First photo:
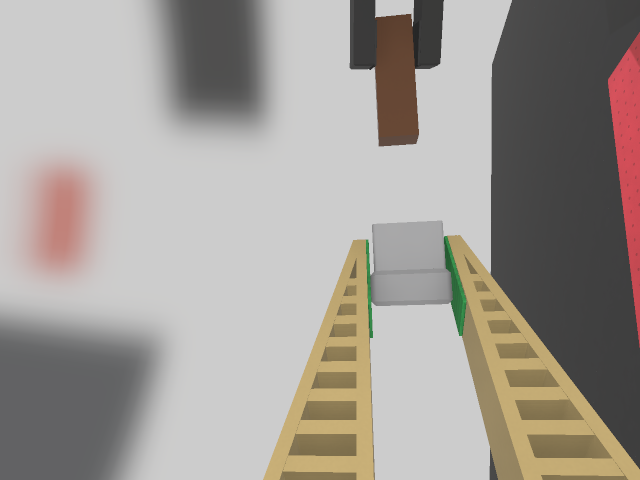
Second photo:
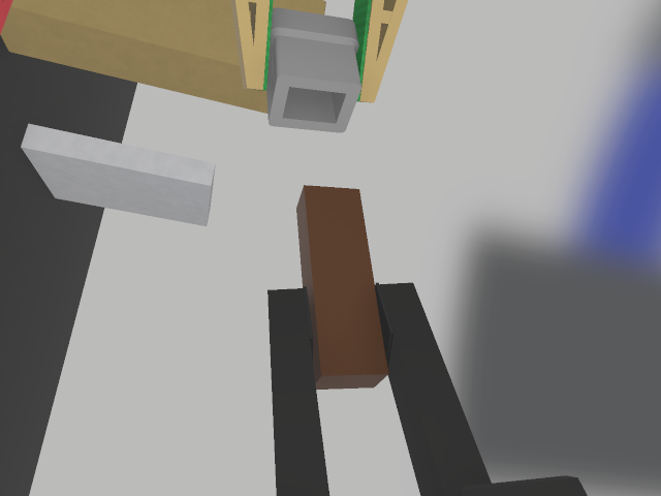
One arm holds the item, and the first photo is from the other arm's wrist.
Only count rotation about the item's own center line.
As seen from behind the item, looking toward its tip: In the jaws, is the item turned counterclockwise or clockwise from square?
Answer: clockwise
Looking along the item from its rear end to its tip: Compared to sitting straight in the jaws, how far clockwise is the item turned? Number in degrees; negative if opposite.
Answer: 8.9
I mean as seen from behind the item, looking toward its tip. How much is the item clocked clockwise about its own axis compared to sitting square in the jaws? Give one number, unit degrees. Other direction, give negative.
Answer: 8.9
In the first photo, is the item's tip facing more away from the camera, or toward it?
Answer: toward
